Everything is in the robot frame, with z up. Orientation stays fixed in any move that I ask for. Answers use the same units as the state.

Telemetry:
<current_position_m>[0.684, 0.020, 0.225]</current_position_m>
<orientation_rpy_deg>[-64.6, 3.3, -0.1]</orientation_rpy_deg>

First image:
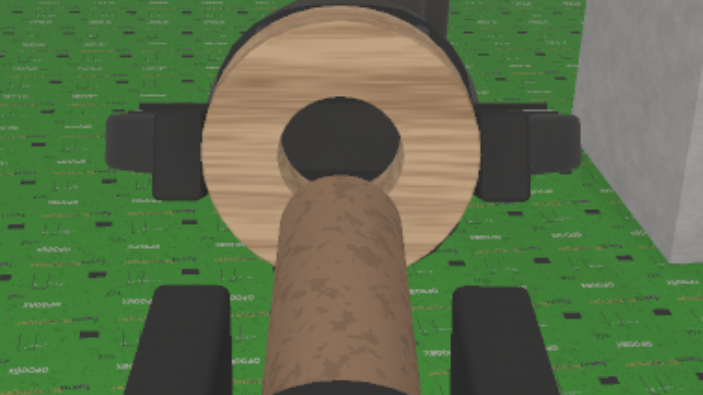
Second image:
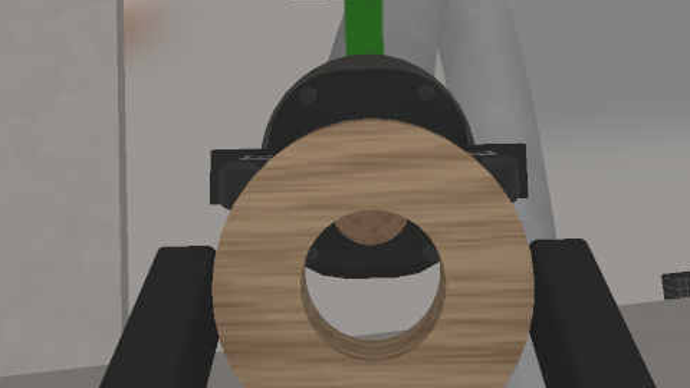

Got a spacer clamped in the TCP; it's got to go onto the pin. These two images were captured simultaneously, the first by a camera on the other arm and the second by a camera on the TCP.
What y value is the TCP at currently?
0.020 m
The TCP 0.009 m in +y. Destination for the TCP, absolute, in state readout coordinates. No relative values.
[0.684, 0.029, 0.225]
